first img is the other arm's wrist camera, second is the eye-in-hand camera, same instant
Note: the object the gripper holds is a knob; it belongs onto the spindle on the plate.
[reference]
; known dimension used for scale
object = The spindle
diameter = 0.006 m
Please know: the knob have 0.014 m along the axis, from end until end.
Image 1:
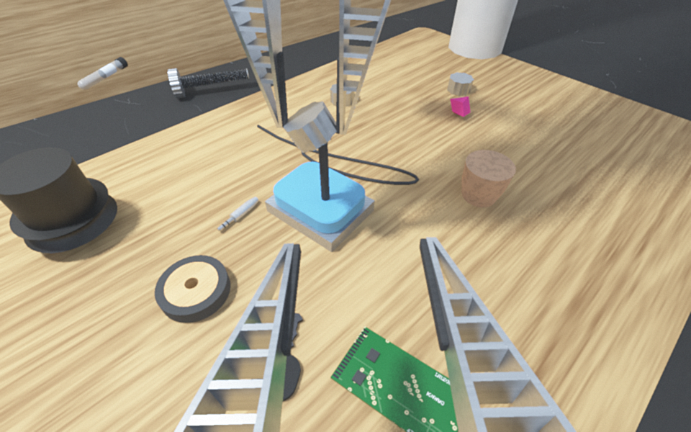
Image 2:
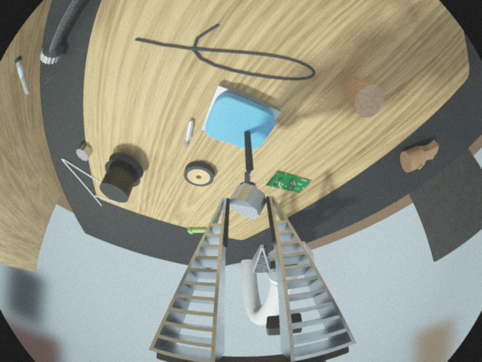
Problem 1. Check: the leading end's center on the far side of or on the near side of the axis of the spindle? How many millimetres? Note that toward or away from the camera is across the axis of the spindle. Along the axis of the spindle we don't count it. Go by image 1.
near side, 13.4 mm
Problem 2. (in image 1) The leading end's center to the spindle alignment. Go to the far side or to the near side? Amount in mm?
far side, 13.4 mm
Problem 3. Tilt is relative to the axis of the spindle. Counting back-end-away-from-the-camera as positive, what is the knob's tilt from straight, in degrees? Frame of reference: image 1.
7 degrees
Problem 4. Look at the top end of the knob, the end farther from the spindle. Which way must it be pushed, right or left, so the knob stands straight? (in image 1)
Right
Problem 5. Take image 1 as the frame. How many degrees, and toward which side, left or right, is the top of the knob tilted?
28 degrees, left
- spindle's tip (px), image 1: [322, 143]
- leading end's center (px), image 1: [318, 137]
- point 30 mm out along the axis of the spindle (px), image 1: [320, 96]
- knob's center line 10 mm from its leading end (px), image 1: [308, 122]
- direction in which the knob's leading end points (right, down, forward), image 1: [0.48, 0.65, 0.59]
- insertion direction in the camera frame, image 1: [0.00, 0.68, 0.73]
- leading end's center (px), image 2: [252, 194]
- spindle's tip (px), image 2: [249, 168]
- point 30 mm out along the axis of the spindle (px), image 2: [251, 203]
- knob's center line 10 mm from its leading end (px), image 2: [245, 204]
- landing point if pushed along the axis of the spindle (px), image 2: [251, 180]
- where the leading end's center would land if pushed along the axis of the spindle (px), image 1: [319, 157]
